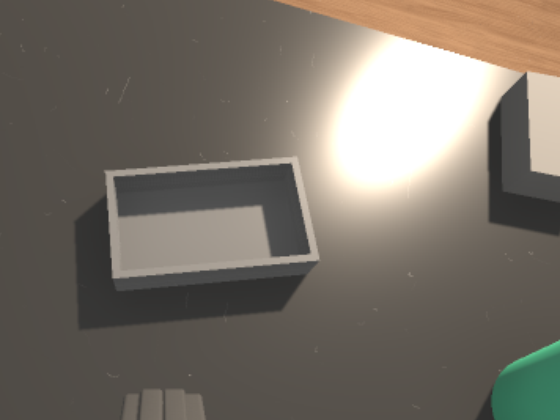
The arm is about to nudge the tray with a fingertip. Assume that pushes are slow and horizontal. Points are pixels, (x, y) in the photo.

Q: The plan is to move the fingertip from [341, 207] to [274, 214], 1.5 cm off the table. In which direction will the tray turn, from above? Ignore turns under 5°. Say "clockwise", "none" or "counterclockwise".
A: none
